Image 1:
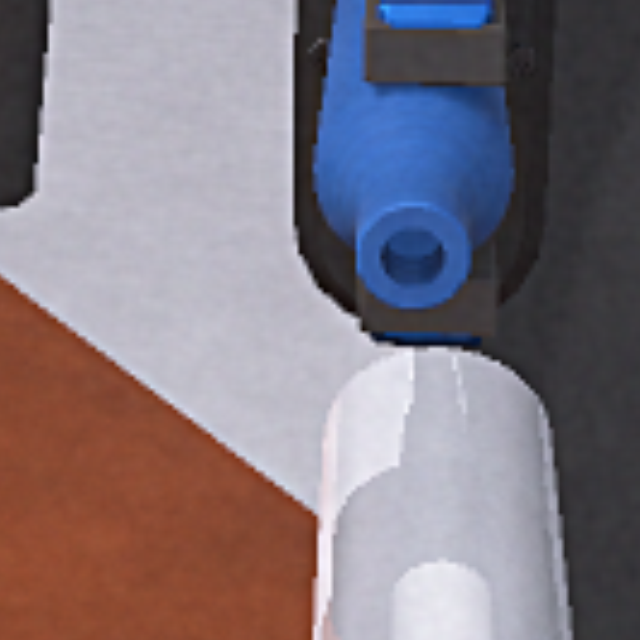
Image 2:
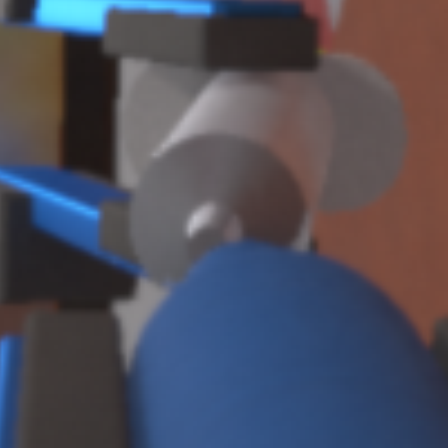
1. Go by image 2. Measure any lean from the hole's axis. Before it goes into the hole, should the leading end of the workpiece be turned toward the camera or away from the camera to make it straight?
away
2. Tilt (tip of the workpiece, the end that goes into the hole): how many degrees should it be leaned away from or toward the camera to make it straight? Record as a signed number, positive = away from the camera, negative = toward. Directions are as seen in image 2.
4°
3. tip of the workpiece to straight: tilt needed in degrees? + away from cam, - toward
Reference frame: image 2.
+4°
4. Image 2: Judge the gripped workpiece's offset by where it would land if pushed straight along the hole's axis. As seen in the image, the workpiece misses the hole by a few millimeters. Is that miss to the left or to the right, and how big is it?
To the left, 1.8 mm
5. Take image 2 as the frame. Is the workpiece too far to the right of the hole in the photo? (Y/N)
N
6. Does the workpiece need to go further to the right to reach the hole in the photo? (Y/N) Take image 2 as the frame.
Y
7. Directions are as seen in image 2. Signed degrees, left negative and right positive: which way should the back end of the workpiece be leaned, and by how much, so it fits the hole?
-9°
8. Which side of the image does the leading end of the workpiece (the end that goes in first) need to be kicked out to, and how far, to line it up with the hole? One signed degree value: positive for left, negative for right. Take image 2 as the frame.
-9°
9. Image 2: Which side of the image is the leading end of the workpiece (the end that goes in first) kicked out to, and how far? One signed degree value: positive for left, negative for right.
9°
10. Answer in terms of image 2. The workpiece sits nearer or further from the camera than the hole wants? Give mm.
Further, 1.3 mm.
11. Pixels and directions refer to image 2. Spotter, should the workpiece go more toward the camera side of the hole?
Yes
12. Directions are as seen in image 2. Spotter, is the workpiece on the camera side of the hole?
No
